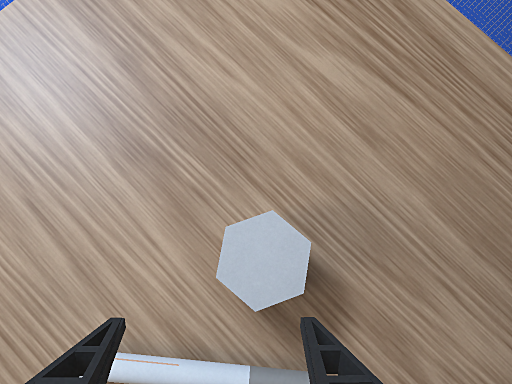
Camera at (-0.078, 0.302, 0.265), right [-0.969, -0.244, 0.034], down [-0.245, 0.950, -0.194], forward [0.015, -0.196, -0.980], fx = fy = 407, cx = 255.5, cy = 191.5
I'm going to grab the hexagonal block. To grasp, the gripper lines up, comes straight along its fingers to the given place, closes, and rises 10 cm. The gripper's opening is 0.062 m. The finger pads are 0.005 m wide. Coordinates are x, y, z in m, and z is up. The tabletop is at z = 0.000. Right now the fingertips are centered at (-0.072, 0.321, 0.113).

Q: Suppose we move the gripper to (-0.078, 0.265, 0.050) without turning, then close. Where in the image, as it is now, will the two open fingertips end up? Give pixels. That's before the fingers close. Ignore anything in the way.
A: (201, 204) and (317, 205)

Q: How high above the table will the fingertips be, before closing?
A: 0.050 m

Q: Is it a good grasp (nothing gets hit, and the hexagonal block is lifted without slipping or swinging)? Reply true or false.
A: false
